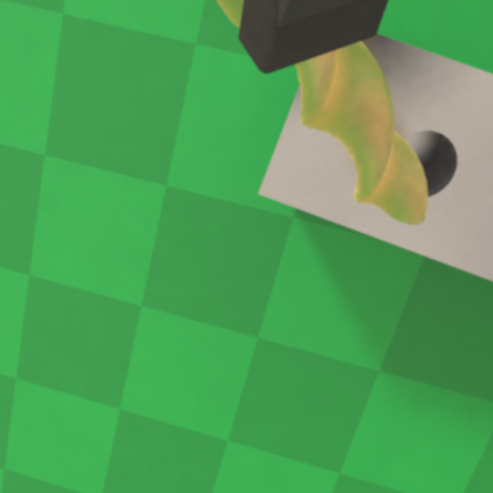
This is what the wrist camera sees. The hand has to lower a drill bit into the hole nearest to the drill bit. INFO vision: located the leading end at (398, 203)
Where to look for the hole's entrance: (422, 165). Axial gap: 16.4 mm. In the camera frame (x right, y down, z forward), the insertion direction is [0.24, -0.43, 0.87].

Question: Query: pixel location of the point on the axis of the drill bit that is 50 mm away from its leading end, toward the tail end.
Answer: (324, 67)
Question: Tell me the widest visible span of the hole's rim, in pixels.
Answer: 73 px
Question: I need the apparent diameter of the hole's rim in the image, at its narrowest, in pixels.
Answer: 64 px
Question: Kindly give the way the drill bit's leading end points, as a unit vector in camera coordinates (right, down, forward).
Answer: [0.49, 0.11, 0.86]
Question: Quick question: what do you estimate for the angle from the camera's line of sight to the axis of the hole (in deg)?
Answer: 10°
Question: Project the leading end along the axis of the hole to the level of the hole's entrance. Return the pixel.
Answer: (393, 188)
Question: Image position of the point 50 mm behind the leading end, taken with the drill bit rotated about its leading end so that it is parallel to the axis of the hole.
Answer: (423, 276)
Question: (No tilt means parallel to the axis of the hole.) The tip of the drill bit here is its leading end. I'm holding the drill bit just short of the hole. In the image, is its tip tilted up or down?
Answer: Down
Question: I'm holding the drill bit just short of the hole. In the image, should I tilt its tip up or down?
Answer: Up
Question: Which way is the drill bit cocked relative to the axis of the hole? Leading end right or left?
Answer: right
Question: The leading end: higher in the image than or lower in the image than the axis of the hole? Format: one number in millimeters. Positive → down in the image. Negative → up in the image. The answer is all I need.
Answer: 4.7
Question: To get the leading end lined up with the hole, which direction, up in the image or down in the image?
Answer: up
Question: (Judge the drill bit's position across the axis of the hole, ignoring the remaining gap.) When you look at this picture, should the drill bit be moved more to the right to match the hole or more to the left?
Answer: right
